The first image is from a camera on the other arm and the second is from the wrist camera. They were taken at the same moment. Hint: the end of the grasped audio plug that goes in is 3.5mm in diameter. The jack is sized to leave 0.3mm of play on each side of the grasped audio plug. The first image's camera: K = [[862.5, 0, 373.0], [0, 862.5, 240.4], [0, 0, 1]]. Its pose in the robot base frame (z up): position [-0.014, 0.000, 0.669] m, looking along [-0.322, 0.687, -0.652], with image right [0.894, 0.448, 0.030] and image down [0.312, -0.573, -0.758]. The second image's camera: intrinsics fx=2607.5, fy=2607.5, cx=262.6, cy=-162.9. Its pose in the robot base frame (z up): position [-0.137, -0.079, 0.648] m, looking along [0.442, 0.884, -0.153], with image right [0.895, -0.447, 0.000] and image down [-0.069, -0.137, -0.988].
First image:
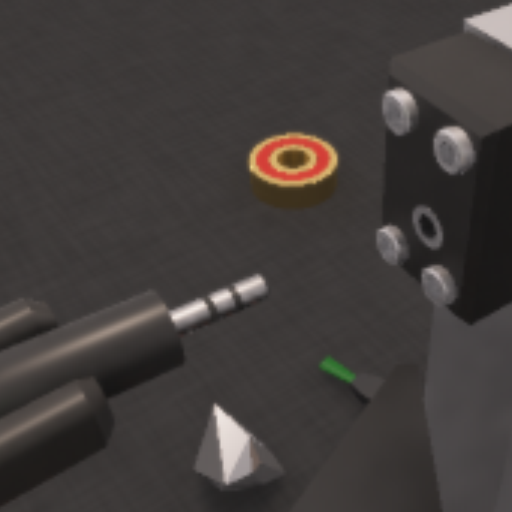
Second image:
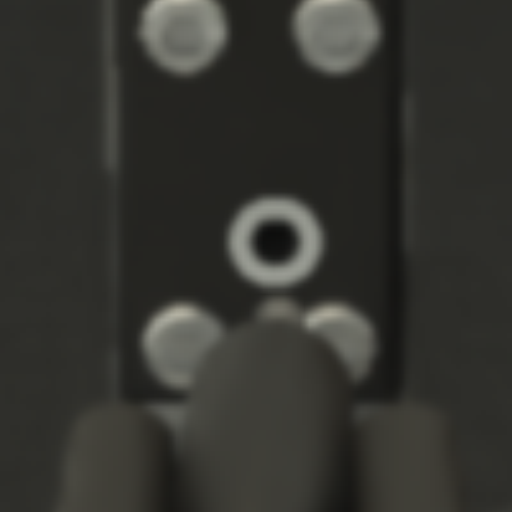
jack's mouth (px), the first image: (427, 227)
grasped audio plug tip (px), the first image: (265, 285)
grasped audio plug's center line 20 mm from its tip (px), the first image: (120, 347)
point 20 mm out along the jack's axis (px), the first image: (317, 279)
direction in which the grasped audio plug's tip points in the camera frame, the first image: [0.82, -0.35, 0.44]
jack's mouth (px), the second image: (275, 241)
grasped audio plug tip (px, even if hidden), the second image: (280, 321)
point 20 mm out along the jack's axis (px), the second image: (276, 329)
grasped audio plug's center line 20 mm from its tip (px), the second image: (268, 436)
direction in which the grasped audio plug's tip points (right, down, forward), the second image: [0.04, -0.16, 0.99]
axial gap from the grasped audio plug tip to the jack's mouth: 28.3 mm
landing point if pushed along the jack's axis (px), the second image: (277, 197)
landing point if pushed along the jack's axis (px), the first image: (430, 209)

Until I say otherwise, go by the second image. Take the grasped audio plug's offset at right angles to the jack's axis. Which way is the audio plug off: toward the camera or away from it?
Toward the camera, 3.5 mm.
